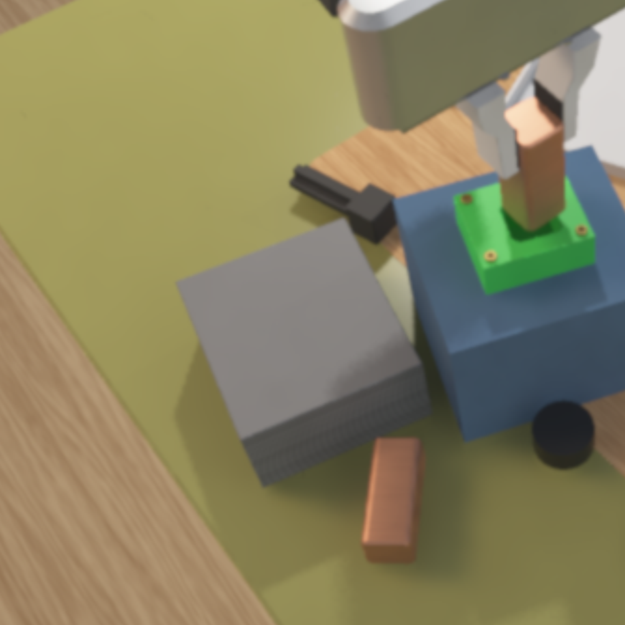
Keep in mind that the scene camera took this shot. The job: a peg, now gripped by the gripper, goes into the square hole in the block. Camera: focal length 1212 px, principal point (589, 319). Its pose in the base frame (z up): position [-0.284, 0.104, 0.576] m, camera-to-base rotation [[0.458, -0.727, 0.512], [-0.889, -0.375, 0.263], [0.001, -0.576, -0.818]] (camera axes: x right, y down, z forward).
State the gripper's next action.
Twist the peg 19.3° clockwise, as seen from its top. Shift the peg 1.8 mm left and 1.0 mm towards the camera. Then guide it straight in.
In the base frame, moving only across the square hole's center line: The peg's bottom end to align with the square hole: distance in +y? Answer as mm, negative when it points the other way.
+1.0
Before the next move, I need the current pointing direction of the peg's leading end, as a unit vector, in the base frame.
[0.00, 0.00, -1.00]
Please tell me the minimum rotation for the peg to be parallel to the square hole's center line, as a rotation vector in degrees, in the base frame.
[0, 0, 0]
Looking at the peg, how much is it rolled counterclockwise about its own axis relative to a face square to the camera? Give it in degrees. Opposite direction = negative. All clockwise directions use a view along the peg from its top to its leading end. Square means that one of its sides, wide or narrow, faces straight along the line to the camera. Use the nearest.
+35.9
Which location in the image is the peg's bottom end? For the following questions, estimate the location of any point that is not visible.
(533, 207)
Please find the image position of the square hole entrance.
(530, 217)
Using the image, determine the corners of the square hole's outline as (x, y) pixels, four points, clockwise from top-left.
(498, 205), (546, 192), (563, 229), (514, 243)
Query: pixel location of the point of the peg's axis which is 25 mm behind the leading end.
(531, 173)
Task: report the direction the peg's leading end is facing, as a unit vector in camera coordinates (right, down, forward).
[0.00, 0.58, 0.82]
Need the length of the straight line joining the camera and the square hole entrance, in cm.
61.1 cm
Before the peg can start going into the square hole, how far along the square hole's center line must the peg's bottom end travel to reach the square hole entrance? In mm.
6.7 mm
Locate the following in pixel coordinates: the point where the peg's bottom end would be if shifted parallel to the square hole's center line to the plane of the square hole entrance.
(534, 215)
